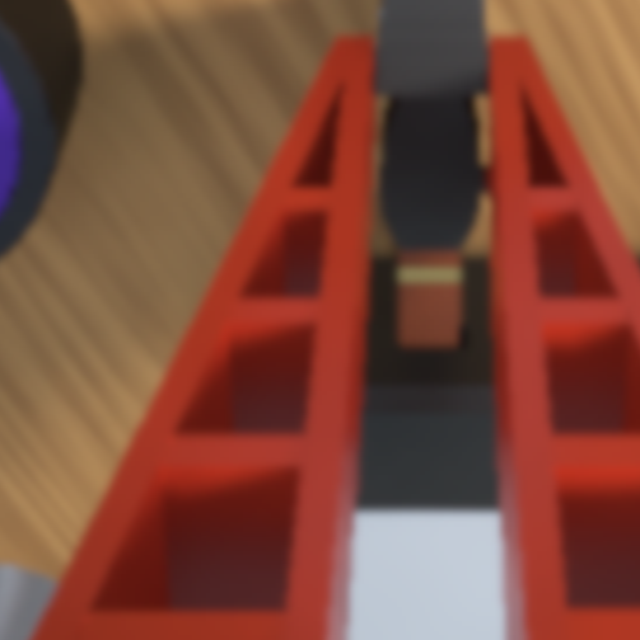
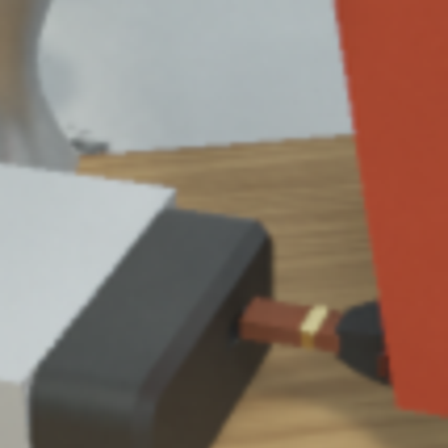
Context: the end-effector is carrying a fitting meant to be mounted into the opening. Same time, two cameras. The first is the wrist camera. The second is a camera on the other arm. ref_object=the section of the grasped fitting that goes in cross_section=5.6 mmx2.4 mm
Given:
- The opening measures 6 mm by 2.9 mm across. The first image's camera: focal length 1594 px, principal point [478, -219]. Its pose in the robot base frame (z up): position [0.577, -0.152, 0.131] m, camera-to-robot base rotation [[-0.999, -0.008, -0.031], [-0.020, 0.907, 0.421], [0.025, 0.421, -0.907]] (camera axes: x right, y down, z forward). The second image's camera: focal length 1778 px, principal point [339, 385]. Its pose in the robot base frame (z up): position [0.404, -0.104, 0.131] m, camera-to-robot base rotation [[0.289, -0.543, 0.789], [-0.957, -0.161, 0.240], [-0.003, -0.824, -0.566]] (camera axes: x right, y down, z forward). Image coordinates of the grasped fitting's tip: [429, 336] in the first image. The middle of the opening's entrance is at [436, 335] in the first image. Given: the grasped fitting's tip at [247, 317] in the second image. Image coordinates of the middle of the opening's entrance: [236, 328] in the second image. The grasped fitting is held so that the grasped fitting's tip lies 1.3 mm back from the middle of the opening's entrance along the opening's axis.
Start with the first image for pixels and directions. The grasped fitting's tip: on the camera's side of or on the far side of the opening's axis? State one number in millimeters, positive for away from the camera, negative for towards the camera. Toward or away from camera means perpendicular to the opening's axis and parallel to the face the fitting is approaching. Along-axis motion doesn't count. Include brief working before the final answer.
The first image: tip at [429, 336], opening at [436, 335]
The second image: tip at [247, 317], opening at [236, 328]
Let g be the gap along the axis, d the offset away from the first image's camera, and s the offset to the right in the first image
s ≈ -0.7 mm
In the first image it looks 0.0 mm out along the axis: 0.72 g + 0.69 d = 0.0
In the second image it looks -1.5 mm across the axis (down is positive): 0.83 d + 0.56 s = -1.5
Solving: g = 1.3 mm, d = -1.3 mm
Final answer: -1.3
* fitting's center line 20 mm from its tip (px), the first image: [430, 166]
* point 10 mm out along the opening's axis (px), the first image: [437, 254]
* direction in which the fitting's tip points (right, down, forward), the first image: [-0.02, 0.91, 0.42]
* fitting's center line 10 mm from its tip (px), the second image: [326, 330]
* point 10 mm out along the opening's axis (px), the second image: [314, 340]
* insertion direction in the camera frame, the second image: [-0.96, -0.16, 0.24]
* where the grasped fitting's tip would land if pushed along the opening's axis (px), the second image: [237, 315]
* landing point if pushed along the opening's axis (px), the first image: [429, 346]
